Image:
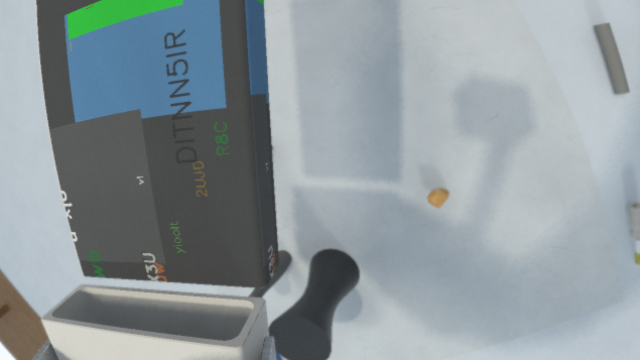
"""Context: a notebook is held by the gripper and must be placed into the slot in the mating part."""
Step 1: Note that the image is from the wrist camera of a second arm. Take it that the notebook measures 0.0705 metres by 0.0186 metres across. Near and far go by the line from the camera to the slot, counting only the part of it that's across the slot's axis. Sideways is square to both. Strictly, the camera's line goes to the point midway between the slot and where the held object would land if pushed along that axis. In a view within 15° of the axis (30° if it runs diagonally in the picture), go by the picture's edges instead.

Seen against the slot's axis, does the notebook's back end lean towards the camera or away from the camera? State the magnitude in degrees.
0°
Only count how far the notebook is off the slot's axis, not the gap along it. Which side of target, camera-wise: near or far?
Far.
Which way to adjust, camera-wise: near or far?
Near.
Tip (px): (173, 268)
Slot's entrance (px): (142, 309)
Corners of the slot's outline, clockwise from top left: (47, 316), (81, 286), (257, 301), (235, 342)
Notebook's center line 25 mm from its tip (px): (160, 197)
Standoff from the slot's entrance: 8.0 mm
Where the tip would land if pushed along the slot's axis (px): (177, 289)
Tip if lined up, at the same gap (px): (136, 288)
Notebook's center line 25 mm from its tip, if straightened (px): (160, 197)
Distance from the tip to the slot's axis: 15.5 mm
